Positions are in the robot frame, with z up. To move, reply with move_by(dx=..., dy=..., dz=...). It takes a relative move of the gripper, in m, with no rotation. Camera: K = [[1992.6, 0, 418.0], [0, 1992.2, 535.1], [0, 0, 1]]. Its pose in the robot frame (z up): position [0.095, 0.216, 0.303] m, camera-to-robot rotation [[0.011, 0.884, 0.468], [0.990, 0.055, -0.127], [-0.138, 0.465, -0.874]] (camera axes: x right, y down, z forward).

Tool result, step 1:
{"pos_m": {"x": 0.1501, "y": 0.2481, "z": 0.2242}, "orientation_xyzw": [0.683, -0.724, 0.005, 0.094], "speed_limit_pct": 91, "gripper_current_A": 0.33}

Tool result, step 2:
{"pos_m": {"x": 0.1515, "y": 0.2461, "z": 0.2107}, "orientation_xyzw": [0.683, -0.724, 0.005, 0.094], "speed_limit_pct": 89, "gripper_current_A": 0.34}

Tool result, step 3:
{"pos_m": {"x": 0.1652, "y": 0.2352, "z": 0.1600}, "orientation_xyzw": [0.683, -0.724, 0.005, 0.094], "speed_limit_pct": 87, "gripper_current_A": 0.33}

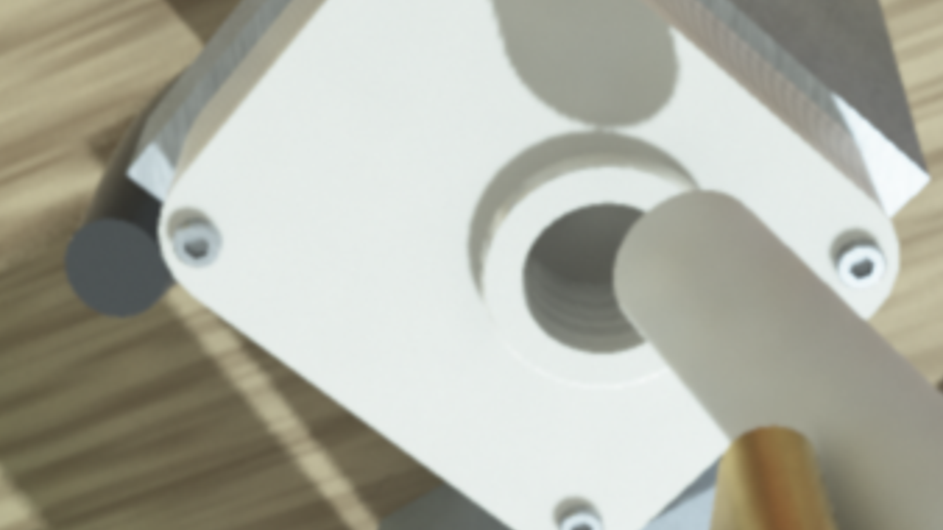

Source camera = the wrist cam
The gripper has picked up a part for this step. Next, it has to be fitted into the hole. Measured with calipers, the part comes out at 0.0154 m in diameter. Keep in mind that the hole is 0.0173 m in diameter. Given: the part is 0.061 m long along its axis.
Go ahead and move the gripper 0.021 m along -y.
move_by(dx=0.0000, dy=-0.0210, dz=0.0000)
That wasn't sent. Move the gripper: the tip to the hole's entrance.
move_by(dx=0.0068, dy=-0.0078, dz=-0.0109)
